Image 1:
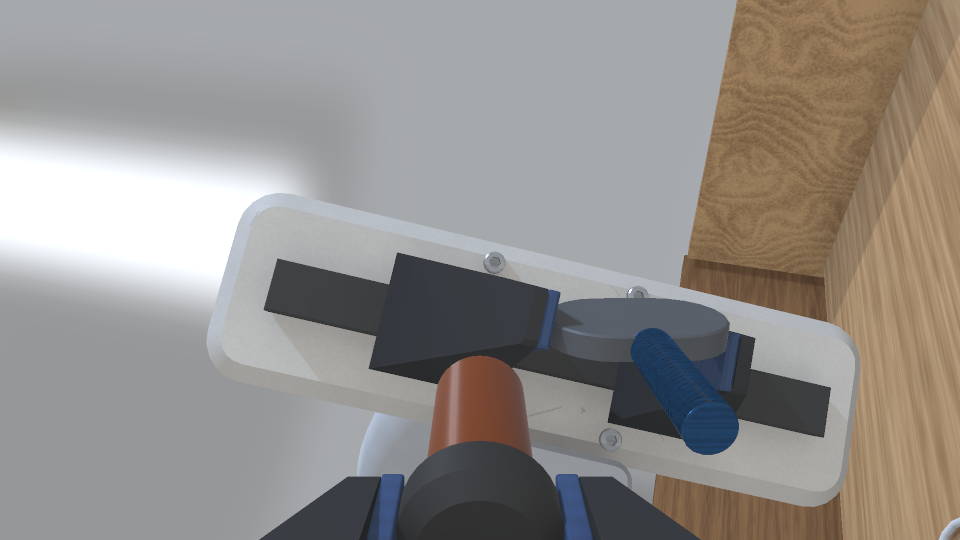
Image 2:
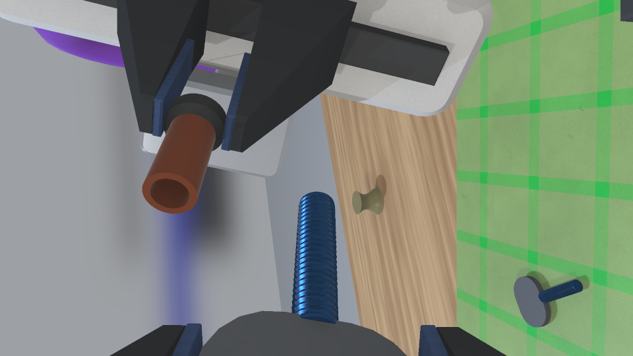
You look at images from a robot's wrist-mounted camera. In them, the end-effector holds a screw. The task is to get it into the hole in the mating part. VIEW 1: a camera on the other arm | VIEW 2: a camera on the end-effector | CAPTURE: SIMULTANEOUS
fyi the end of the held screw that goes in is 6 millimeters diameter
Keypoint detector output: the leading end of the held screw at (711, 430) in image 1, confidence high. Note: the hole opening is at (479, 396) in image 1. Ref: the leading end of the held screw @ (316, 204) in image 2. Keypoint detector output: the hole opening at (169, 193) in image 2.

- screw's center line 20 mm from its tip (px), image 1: (658, 357)
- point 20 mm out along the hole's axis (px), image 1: (479, 325)
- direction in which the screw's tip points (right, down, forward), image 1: [0.02, 0.24, -0.97]
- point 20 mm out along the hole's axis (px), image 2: (130, 297)
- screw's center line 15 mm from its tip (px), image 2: (315, 275)
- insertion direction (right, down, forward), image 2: [0.00, -0.63, 0.78]
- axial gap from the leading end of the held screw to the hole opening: 0 mm
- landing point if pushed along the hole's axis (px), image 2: (316, 203)
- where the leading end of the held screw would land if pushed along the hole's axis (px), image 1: (712, 431)
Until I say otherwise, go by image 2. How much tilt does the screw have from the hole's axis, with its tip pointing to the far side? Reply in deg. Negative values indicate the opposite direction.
1.8
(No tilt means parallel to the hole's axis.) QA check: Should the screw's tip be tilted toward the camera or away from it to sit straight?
The tip should be tilted 1.8° toward the camera.
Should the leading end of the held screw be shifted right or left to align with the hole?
left
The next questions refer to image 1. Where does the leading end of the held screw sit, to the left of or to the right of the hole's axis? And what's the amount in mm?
21 mm right
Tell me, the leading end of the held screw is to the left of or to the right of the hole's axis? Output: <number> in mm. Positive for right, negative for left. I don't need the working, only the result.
21
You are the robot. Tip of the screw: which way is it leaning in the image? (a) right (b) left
a
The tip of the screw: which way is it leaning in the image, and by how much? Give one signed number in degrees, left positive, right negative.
-1.8°
